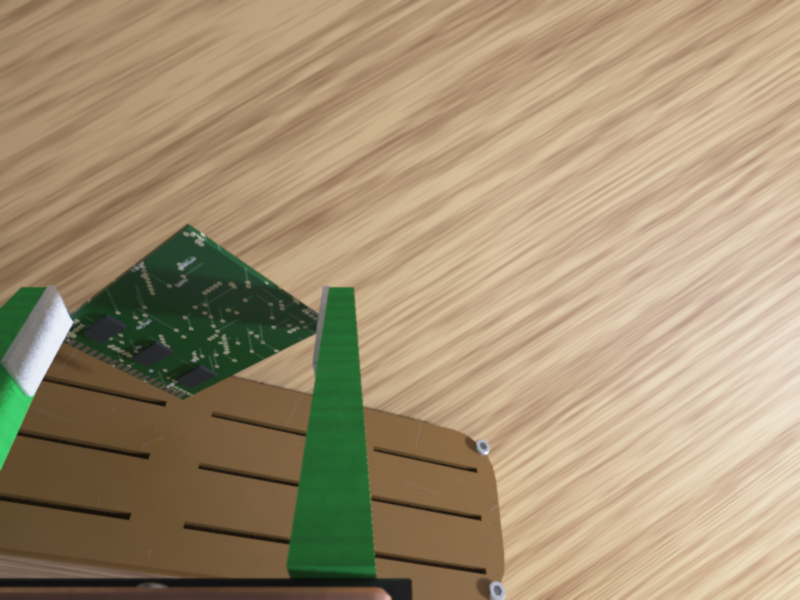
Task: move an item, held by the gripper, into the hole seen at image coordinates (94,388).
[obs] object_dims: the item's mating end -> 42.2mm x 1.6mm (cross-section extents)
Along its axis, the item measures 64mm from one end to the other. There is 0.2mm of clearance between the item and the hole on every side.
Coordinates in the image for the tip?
[120, 367]
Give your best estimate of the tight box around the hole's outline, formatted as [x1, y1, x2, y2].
[16, 369, 166, 406]
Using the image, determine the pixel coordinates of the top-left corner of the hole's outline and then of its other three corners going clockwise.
[19, 369], [166, 401], [165, 406], [16, 375]
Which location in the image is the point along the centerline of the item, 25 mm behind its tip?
[169, 337]
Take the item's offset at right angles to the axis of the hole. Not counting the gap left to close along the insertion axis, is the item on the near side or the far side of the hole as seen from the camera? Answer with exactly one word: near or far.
near
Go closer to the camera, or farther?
Farther.
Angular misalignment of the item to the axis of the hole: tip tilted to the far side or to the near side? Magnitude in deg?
far side, 9.6°
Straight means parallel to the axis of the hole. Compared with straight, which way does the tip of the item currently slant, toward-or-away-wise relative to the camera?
Away from the camera
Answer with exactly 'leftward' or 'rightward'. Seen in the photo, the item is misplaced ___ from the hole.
rightward
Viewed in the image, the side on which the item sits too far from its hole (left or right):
Right
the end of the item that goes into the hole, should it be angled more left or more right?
right
